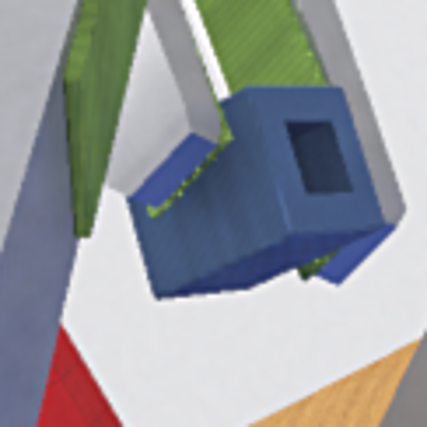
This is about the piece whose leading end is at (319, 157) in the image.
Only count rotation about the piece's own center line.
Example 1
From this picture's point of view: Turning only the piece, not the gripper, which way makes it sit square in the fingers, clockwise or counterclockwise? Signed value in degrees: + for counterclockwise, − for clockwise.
-23

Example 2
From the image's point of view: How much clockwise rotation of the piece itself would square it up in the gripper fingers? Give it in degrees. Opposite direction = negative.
+23

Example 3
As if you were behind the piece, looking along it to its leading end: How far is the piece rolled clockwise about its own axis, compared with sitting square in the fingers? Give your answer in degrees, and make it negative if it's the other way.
+23

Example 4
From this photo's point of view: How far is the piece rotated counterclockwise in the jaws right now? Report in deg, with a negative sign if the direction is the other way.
+23
